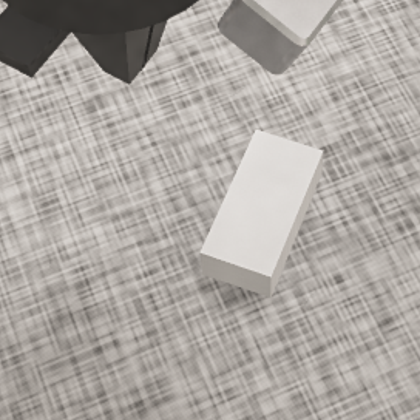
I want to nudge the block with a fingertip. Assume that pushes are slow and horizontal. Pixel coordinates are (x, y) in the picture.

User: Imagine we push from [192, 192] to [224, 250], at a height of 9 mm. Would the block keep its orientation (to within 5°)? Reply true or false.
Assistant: false
